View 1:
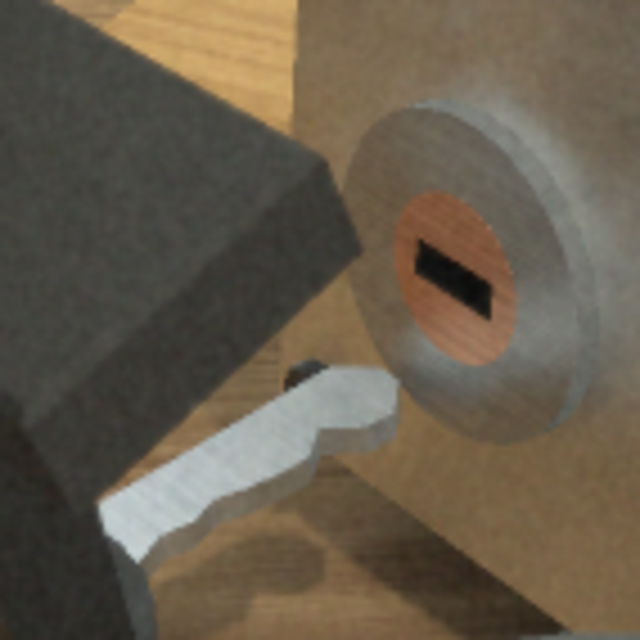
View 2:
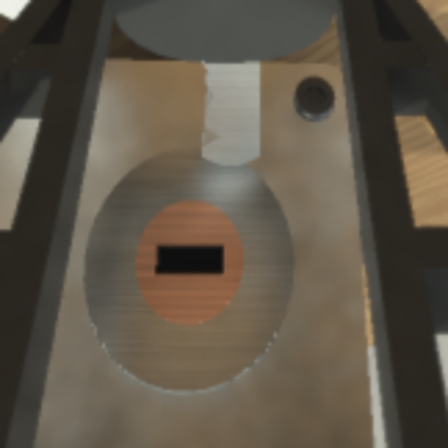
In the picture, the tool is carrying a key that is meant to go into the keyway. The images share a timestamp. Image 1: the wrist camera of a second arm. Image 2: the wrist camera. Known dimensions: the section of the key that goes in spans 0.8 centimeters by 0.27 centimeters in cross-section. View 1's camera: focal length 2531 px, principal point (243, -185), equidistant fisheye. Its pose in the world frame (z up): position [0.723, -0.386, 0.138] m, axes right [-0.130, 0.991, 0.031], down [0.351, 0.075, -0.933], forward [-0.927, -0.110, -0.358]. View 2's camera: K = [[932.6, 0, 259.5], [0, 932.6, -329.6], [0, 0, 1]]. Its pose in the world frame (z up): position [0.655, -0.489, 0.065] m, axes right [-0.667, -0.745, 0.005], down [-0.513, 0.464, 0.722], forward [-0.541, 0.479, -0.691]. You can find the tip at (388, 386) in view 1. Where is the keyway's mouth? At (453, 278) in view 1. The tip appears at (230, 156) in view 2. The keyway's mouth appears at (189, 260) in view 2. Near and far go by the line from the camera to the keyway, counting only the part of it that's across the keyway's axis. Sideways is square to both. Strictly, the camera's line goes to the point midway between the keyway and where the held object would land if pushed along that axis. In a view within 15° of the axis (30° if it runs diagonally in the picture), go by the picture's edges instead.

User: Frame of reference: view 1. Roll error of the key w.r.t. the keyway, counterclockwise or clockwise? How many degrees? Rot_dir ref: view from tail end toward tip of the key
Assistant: 0°
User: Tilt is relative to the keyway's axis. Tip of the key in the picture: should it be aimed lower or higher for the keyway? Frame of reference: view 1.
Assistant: lower
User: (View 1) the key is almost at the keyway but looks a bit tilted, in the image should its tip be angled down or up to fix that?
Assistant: its tip should be angled down.
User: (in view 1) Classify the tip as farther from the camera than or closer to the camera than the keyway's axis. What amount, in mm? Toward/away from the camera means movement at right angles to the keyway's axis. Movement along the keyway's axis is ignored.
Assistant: 11.8 mm farther
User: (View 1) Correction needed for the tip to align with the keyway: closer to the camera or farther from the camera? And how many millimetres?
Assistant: 11.8 mm closer
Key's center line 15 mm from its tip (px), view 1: (246, 473)
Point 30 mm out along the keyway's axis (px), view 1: (131, 405)
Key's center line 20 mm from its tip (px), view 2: (227, 83)
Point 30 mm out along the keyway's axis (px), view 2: (191, 194)
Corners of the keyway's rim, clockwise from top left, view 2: (156, 244), (223, 245), (223, 275), (154, 275)
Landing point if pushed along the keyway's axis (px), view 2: (230, 159)
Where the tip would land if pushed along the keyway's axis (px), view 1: (401, 380)
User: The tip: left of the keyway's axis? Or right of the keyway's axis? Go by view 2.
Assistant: Right
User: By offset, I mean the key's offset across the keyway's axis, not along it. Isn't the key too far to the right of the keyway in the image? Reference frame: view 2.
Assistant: Yes
